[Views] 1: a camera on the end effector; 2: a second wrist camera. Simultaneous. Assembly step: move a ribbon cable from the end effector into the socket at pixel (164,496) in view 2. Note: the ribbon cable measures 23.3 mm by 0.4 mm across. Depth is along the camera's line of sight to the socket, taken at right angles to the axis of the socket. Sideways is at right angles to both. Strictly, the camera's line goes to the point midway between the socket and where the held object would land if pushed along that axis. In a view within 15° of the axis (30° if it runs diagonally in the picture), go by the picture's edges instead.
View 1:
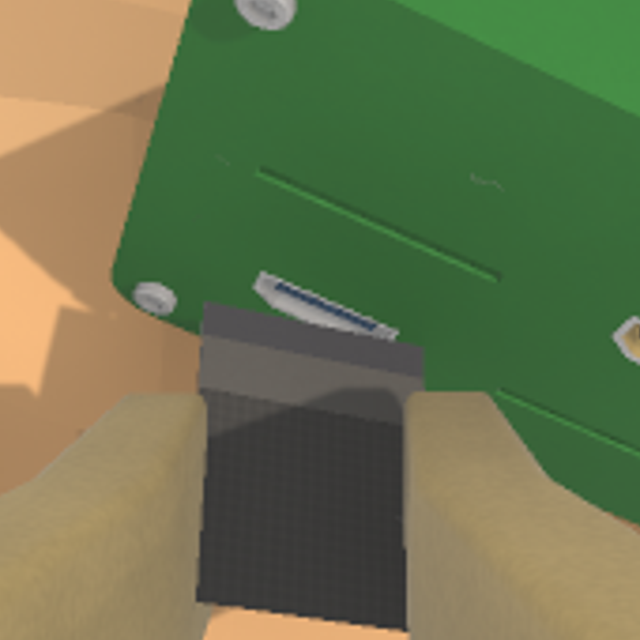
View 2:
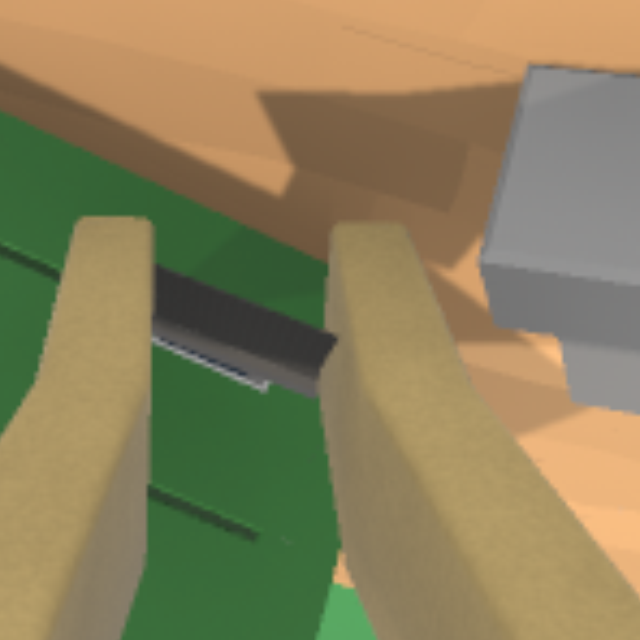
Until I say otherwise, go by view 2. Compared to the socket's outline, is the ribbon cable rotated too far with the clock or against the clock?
with
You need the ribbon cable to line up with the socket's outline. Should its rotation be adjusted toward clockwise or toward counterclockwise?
It should be adjusted toward counterclockwise.
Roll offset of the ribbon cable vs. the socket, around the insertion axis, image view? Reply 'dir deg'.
cw 1.9
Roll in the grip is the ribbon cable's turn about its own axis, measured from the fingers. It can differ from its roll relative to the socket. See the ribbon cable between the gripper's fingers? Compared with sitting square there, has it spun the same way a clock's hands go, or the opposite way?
It has spun the same way as a clock's hands, by 21.0°.
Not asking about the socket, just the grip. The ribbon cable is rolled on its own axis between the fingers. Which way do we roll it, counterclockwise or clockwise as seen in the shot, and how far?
Counterclockwise, 21.0°
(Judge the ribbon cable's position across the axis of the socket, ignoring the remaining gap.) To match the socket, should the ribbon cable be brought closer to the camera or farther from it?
Closer
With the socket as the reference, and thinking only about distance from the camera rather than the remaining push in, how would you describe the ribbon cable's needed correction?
Closer to the camera
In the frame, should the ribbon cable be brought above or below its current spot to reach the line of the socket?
Below
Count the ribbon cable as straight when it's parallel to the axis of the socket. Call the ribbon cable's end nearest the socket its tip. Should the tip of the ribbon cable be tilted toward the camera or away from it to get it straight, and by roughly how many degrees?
Toward the camera, 16.5°
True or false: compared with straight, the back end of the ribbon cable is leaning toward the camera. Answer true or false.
true
